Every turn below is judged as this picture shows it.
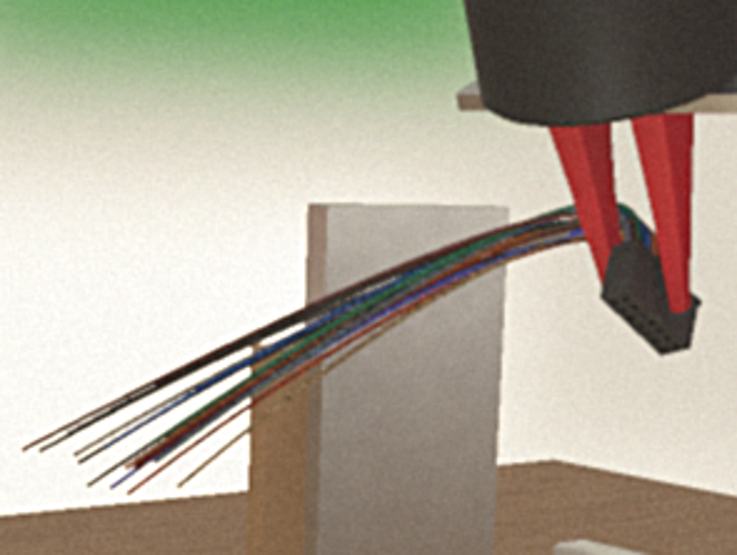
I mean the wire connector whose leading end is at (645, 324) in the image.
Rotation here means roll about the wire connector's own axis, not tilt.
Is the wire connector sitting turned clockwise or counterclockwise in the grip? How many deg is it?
14.4° counterclockwise
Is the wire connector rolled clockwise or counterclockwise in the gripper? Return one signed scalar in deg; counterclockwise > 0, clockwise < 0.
14.4
